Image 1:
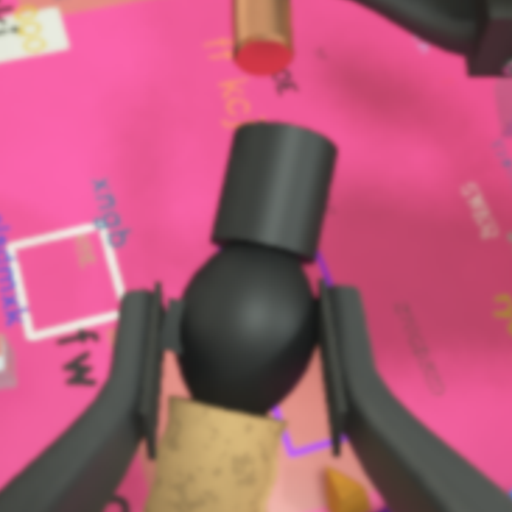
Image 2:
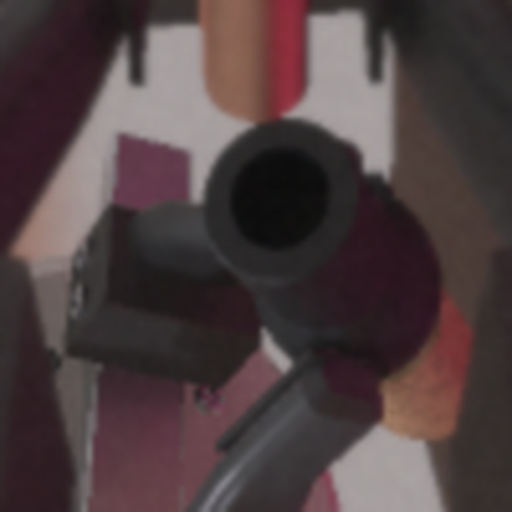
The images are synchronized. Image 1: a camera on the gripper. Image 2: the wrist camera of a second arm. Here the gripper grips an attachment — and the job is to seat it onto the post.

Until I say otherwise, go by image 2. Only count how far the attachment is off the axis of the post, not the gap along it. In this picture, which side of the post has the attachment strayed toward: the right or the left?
It has strayed toward the right.

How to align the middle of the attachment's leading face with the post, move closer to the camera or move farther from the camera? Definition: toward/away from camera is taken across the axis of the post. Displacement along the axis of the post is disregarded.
farther

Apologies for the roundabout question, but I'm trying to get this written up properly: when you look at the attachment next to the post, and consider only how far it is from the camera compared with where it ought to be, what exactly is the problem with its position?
It's too close to the camera

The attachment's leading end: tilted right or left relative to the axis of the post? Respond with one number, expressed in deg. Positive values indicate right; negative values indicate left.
-16

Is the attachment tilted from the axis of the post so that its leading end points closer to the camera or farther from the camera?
closer

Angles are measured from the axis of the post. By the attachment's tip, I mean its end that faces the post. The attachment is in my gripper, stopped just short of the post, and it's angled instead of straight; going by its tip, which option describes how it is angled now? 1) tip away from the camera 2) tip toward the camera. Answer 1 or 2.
2

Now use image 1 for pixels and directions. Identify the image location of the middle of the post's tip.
[263, 58]

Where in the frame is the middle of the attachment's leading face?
[286, 140]

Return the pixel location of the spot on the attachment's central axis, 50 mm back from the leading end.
[219, 450]

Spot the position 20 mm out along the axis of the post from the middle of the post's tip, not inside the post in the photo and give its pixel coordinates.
[267, 162]

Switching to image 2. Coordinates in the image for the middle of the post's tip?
[256, 82]

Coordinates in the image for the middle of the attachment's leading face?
[279, 196]

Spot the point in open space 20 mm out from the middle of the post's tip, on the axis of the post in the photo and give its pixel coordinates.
[258, 199]

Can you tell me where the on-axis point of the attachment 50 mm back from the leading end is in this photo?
[380, 321]

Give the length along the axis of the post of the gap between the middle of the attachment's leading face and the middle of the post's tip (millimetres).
14.7 mm

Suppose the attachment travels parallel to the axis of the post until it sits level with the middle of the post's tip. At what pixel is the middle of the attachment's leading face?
[279, 109]

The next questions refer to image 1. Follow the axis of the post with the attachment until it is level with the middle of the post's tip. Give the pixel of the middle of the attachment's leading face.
[282, 67]

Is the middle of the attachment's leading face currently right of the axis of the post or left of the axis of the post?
right

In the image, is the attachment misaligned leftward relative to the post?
No
